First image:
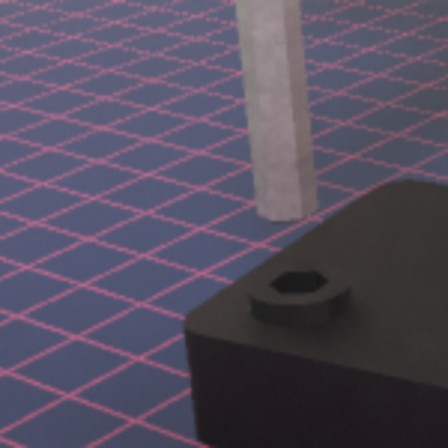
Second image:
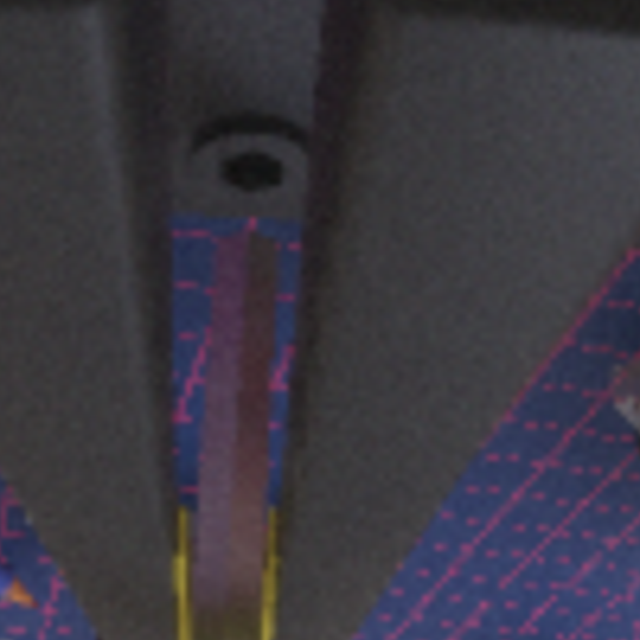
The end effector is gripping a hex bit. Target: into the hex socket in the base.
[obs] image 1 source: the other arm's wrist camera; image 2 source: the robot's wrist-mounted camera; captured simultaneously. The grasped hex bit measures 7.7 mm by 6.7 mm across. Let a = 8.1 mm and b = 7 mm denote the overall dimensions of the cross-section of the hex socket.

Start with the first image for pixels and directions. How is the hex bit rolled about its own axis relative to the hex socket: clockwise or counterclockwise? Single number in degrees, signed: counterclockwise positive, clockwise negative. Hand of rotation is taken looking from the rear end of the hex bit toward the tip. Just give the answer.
+2

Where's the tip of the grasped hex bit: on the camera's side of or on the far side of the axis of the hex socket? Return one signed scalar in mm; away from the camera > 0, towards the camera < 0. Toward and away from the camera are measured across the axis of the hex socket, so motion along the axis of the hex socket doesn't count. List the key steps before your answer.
The first image: tip at (288, 214), hex socket at (299, 282)
The second image: tip at (248, 247), hex socket at (251, 171)
Let g be the gap along the axis, d the offset away from the first image's camera, and s the offset to the right in the first image
s ≈ -0.6 mm
In the first image it looks 8.7 mm out along the axis: 0.91 g + 0.41 d = 8.7
In the second image it looks 8.4 mm out along the axis: 0.79 g - 0.52 d - 0.33 s = 8.4
Solving: g = 9.9 mm, d = -0.7 mm
Answer: -0.7

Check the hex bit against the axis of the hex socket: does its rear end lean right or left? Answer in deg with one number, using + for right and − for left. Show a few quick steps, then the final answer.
Tip at (288, 214)
20 mm back along its center line: (273, 63)
If it were straight, that would be at (274, 64)
The difference has a component of 1.6 px left
At about 8.17 px/mm, that's 1.6 / 8.17 = 0.2 mm
Its rear end leans asin(0.2 / 20) = 1° that way, so its tip points right
Answer: -1

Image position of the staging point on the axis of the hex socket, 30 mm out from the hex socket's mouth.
(280, 61)

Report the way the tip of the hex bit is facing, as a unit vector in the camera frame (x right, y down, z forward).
[0.05, 0.93, 0.37]

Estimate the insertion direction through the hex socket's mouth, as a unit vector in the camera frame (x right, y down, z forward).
[0.04, 0.92, 0.40]

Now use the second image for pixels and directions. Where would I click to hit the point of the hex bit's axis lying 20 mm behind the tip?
(238, 401)

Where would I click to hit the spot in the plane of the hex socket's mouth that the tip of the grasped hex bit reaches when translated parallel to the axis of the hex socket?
(250, 177)

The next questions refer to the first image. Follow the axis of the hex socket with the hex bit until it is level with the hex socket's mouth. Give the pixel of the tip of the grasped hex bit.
(294, 285)
